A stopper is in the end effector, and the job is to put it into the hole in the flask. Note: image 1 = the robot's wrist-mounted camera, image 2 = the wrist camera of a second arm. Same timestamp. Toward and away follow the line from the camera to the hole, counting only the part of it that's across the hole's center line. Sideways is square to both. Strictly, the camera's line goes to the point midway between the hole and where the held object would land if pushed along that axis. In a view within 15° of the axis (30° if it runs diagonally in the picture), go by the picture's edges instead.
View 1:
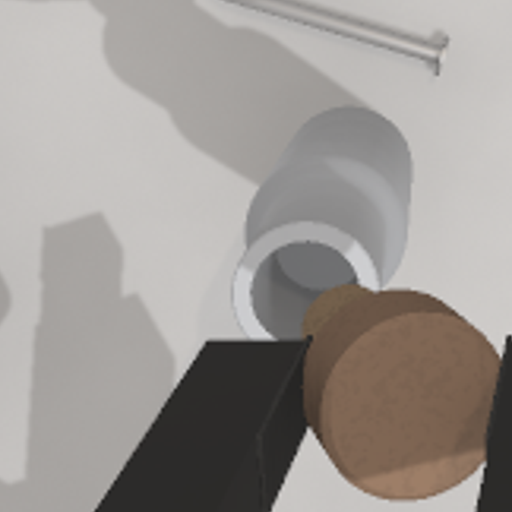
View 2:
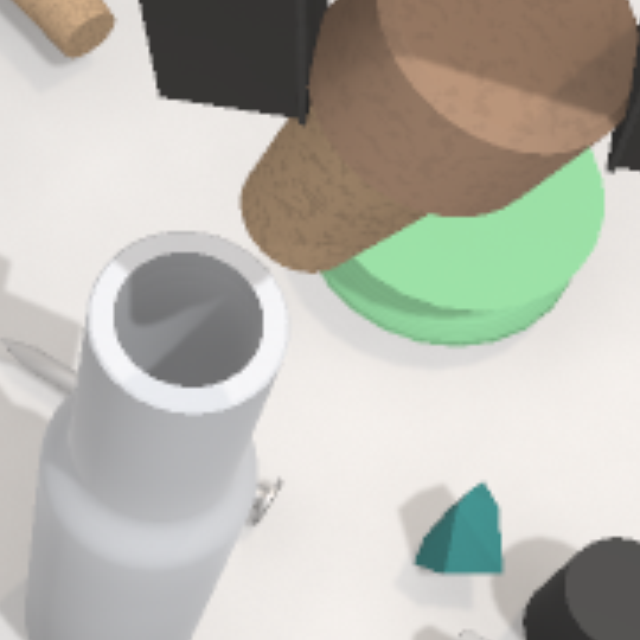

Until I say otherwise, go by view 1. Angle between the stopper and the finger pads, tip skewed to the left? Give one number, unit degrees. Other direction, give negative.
+24
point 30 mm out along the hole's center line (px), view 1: [287, 344]
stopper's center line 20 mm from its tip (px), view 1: [380, 365]
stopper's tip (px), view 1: [346, 328]
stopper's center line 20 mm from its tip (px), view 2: [397, 124]
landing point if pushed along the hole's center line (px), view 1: [356, 284]
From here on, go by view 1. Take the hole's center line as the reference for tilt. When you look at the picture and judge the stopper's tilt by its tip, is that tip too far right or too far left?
The tip is too far left.
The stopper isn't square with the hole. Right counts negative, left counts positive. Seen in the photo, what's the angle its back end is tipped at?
-16°
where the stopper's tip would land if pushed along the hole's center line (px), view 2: [259, 326]
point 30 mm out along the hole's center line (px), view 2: [222, 190]
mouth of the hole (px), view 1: [305, 293]
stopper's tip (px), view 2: [300, 213]
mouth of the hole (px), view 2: [188, 318]
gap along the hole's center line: 27.3 mm
